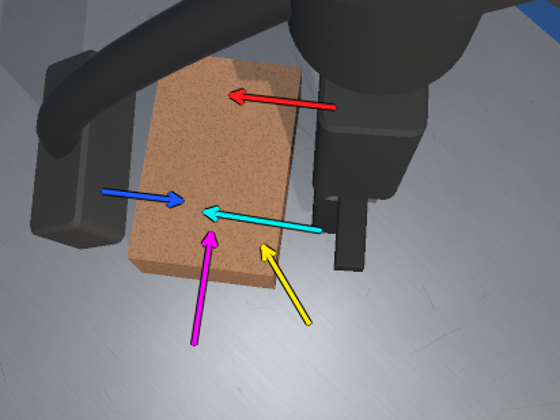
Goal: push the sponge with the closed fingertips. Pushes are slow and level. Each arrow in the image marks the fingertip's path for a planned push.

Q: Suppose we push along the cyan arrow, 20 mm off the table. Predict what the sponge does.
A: It slides, and turns clockwise by about 30° (seen from above).

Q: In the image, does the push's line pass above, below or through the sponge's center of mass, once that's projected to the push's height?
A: Below it

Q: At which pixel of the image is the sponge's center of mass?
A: (220, 172)

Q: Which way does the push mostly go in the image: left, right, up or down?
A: left
